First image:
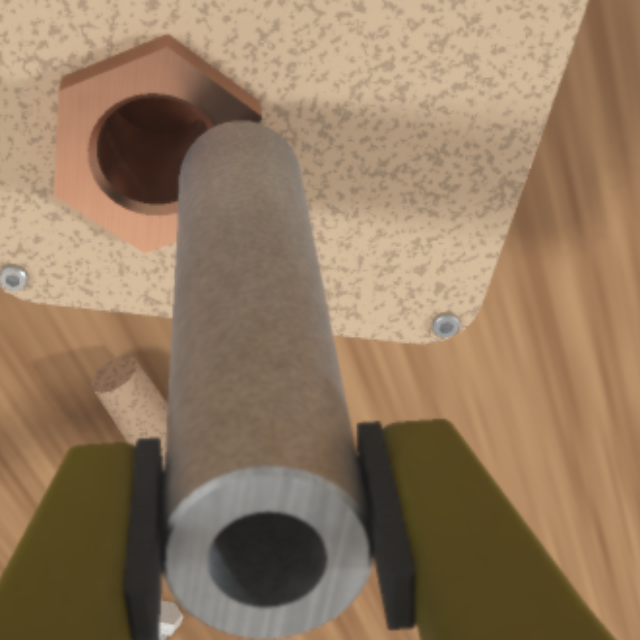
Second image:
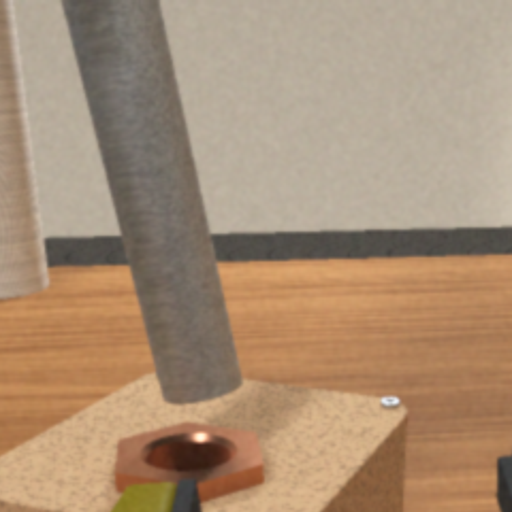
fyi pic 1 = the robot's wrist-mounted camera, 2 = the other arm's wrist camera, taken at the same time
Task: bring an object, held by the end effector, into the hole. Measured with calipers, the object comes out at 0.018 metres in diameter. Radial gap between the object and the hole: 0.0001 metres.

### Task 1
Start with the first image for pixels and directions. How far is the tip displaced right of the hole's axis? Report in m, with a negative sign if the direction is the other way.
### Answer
0.013
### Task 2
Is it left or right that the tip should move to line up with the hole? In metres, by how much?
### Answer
0.013 m left
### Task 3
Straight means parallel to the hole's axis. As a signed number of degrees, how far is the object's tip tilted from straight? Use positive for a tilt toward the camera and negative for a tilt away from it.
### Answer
-10.7°
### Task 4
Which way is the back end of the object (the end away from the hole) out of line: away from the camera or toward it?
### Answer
Toward it
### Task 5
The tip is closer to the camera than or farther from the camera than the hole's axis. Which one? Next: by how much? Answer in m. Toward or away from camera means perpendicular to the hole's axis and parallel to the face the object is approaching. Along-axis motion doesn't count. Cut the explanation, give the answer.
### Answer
0.001 m closer
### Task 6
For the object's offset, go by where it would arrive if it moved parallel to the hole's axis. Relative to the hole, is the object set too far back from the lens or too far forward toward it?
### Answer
Too far forward toward the lens, 1 mm.
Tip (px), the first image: (240, 181)
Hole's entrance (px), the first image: (155, 156)
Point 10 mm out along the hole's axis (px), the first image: (153, 190)
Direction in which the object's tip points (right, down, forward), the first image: [-0.01, -0.55, 0.84]
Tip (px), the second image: (203, 390)
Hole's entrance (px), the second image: (188, 451)
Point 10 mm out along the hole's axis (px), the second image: (185, 407)
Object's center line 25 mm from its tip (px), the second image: (176, 278)
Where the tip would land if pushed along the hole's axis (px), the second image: (205, 429)
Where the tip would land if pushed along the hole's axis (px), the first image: (239, 150)
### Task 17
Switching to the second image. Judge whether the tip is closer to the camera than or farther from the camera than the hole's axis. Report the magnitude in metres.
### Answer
0.012 m farther
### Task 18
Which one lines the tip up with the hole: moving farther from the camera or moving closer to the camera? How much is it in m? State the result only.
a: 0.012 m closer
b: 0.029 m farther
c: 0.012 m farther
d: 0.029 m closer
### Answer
a
